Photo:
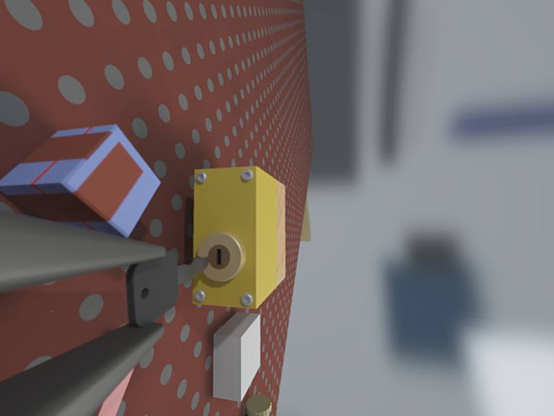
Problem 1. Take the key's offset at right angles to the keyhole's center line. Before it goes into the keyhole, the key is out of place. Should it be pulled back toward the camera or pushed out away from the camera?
Pulled back

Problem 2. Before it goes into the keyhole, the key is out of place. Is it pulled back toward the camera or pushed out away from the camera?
Pushed out

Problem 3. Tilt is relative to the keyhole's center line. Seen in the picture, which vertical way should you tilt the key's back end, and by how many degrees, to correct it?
Up, 6°

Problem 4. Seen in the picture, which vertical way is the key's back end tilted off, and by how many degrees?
Down, 6°
